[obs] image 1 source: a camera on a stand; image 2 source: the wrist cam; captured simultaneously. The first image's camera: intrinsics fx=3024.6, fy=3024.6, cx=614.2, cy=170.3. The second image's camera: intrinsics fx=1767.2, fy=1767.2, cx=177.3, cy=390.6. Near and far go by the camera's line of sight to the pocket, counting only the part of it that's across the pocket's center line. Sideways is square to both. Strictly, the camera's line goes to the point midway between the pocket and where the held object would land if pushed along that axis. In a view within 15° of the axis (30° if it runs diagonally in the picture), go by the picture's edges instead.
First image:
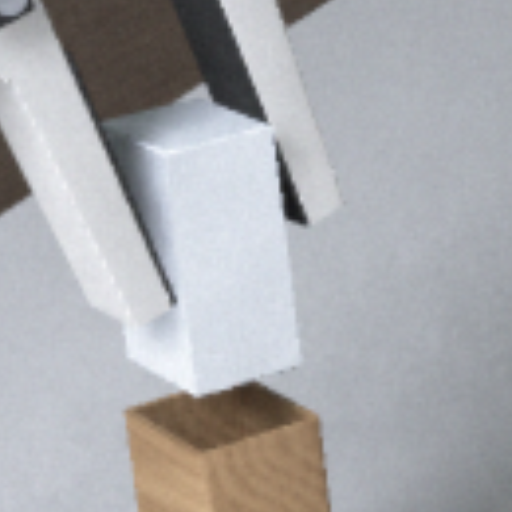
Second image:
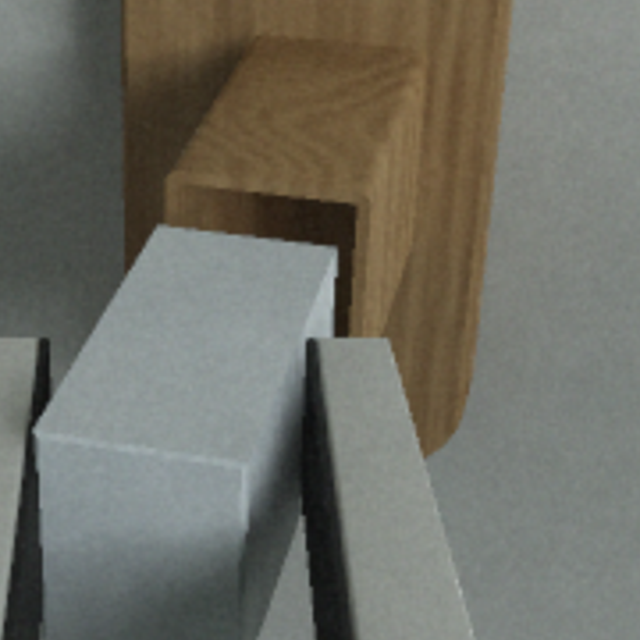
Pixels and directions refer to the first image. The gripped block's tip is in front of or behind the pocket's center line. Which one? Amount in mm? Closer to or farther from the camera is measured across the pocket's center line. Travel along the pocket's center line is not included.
Behind, 0.1 mm
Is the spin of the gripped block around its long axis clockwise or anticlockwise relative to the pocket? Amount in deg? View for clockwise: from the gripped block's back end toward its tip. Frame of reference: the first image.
0°
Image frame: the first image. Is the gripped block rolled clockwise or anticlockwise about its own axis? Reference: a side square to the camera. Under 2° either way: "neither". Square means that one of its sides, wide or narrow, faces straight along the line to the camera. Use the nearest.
Anticlockwise
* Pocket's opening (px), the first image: [220, 413]
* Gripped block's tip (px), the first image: [214, 363]
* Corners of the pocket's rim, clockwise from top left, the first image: [132, 410], [237, 377], [311, 417], [203, 452]
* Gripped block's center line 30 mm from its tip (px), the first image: [187, 158]
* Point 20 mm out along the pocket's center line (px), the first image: [203, 279]
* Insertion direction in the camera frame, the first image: [0.08, 0.95, 0.30]
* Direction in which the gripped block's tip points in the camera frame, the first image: [0.08, 0.95, 0.30]
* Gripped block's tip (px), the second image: [244, 336]
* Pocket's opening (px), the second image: [263, 296]
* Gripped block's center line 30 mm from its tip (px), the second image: [156, 525]
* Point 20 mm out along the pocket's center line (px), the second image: [212, 406]
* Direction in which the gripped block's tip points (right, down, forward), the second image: [0.26, -0.52, 0.82]
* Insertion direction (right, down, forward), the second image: [0.26, -0.52, 0.82]
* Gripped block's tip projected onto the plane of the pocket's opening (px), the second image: [262, 297]
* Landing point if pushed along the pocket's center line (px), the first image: [220, 413]
